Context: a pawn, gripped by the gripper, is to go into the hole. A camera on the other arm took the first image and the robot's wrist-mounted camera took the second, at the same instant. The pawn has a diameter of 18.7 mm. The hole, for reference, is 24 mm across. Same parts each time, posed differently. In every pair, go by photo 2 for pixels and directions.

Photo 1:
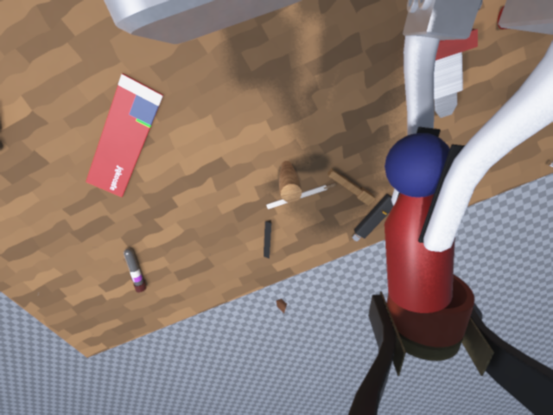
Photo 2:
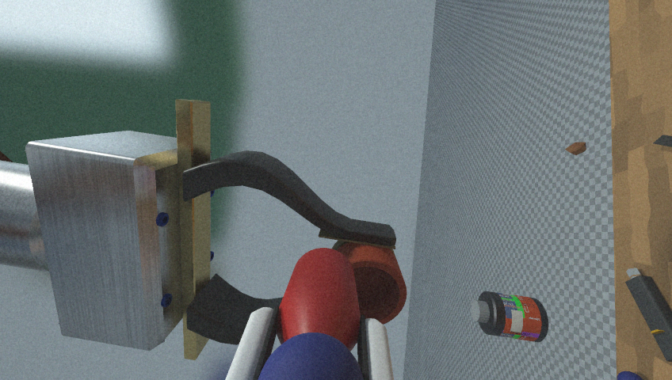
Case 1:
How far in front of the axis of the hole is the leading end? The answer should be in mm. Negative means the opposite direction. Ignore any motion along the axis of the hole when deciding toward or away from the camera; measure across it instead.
16
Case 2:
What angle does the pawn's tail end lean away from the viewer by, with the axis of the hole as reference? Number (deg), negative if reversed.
-11
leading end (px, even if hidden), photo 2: (323, 276)
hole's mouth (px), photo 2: (366, 295)

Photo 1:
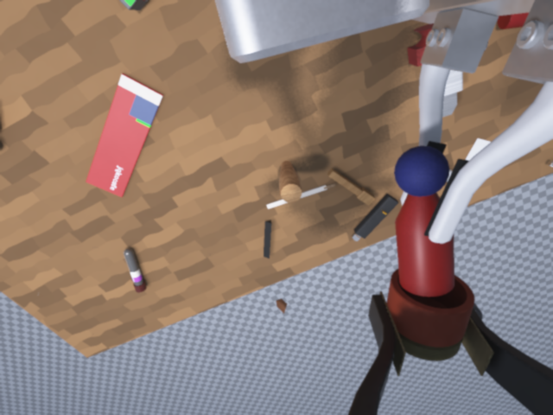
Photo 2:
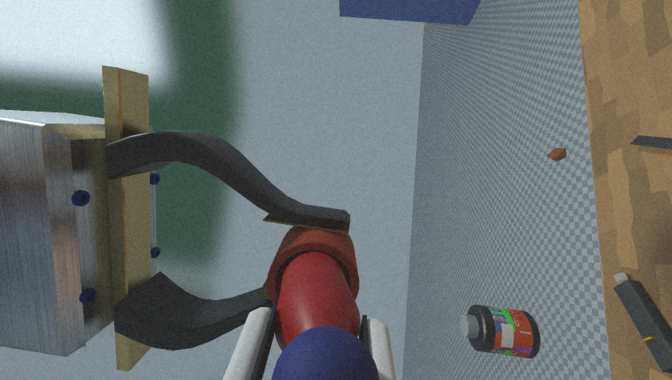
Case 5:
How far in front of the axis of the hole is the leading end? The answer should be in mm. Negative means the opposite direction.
2
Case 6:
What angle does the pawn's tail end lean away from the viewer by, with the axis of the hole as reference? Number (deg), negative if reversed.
-11
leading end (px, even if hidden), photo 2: (313, 281)
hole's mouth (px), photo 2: (313, 285)

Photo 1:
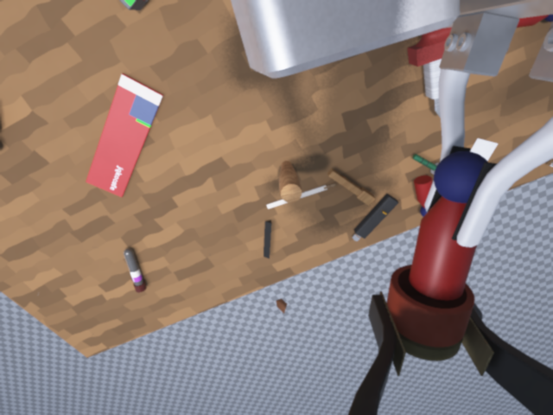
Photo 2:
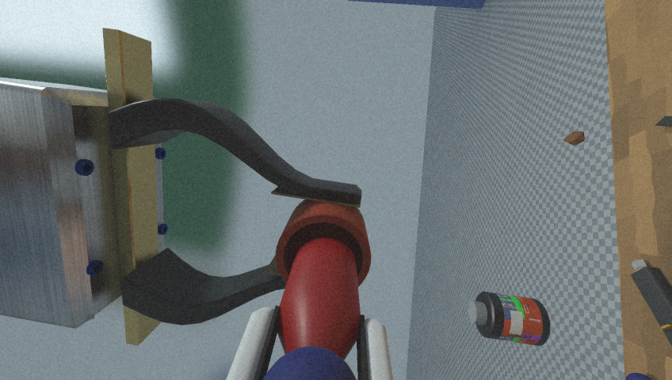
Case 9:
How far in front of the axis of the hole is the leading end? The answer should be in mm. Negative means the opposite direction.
-2
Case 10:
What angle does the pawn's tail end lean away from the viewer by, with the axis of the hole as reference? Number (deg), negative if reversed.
0
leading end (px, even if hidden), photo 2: (325, 265)
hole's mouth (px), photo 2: (323, 259)
